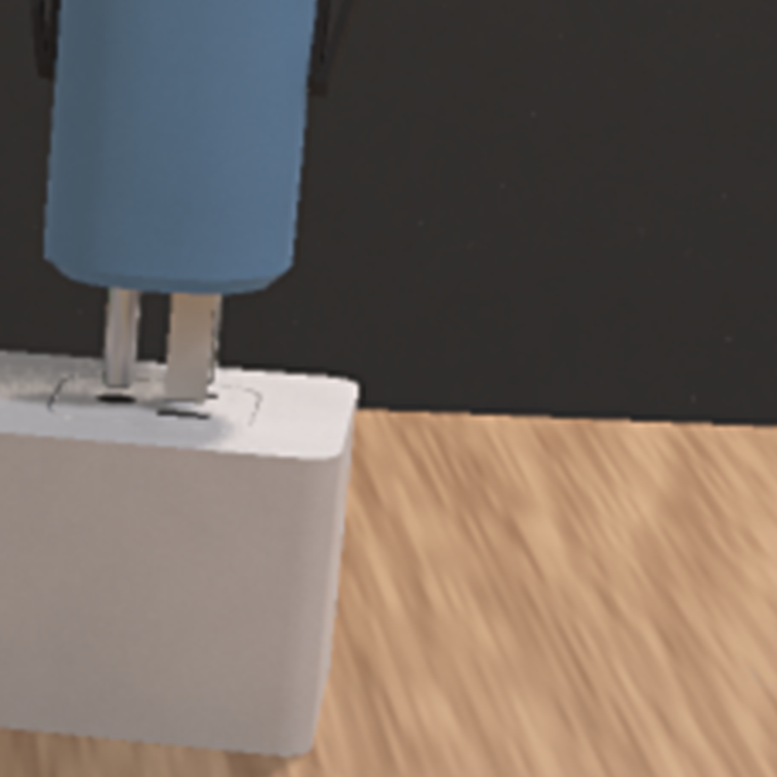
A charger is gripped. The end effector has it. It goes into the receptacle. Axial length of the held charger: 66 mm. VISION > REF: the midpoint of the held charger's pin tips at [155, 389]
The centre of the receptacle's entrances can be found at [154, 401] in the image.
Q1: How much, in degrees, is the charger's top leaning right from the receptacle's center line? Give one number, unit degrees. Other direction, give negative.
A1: 0
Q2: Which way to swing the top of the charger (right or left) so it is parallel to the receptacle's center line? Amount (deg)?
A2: 0°
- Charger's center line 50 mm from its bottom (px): [182, 62]
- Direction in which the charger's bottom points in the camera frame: [-0.02, 0.93, 0.36]
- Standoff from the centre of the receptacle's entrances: 2.0 mm
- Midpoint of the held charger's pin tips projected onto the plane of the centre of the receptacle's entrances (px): [154, 401]
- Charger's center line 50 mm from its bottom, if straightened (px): [182, 62]
